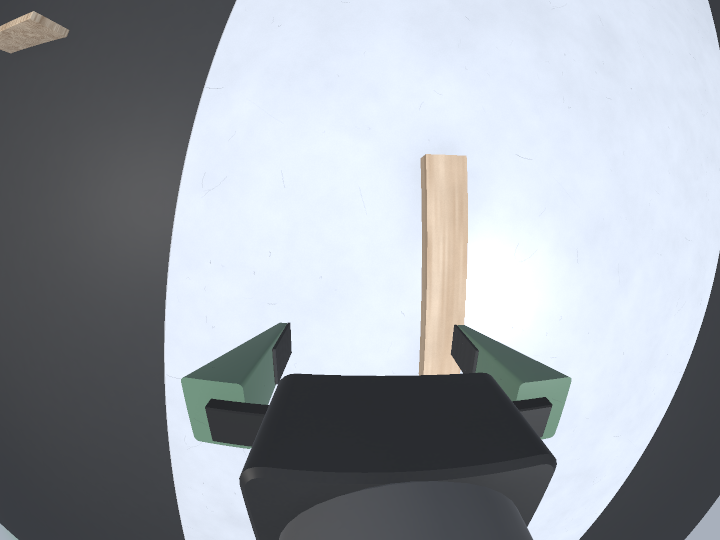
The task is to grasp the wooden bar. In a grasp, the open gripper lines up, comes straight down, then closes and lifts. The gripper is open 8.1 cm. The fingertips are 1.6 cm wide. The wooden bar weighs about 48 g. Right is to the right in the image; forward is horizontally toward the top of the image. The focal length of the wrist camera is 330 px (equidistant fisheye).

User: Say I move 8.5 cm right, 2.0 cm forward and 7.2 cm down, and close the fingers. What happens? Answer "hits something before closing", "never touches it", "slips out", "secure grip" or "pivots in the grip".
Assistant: hits something before closing
